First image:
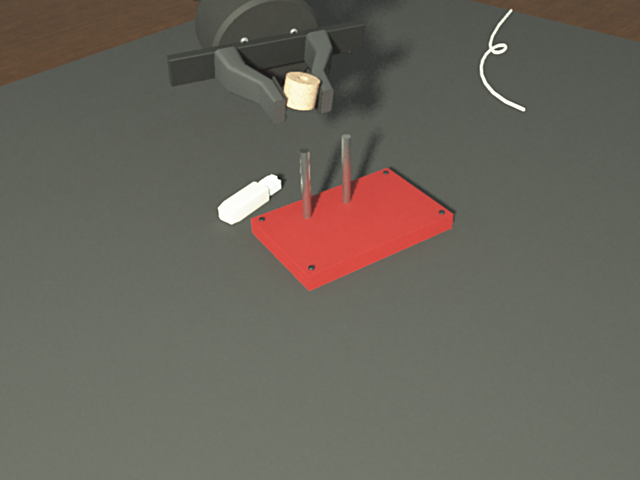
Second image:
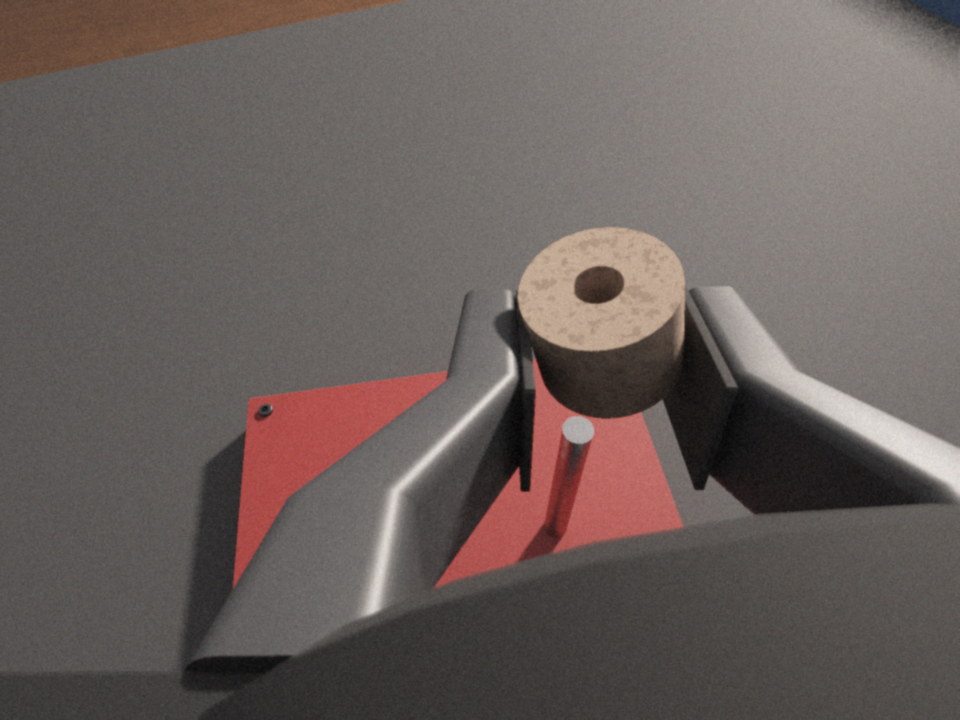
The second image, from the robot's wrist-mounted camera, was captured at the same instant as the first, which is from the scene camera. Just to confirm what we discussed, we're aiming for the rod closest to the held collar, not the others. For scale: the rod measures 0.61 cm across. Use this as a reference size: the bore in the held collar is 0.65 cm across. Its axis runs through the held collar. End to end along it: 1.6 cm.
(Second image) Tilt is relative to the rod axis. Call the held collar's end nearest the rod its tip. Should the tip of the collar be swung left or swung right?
It should be swung left.
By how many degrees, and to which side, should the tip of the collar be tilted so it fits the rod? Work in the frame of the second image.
13° to the left
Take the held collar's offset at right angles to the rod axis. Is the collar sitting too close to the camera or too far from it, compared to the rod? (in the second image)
Too close
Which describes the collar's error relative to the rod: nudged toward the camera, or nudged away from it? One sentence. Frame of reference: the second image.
It's nudged toward the camera.
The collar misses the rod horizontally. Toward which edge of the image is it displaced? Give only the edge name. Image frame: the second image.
right
